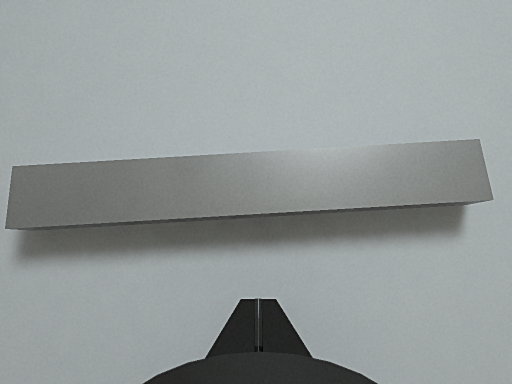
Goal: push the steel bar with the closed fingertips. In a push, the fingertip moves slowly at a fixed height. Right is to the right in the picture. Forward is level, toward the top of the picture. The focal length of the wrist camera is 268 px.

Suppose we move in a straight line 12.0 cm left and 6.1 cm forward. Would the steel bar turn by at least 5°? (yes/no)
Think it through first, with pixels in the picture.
The push goes from (258, 303) to (3, 166).
In the picture, it goes mostly left.
The center of mass is at (249, 186).
The push's line passes below the center of mass.
Pushing left, below the center of mass, turns it clockwise.
Answer: yes
